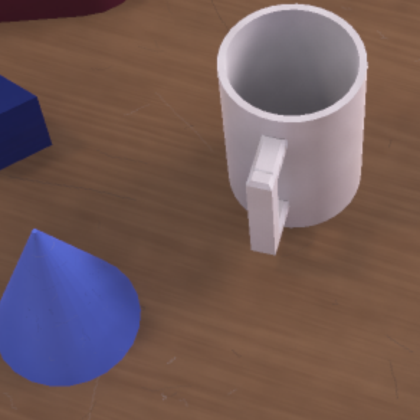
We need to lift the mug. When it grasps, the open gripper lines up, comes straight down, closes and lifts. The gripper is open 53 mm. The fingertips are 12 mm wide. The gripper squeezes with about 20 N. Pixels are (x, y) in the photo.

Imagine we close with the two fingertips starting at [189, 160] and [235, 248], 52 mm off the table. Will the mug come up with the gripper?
No
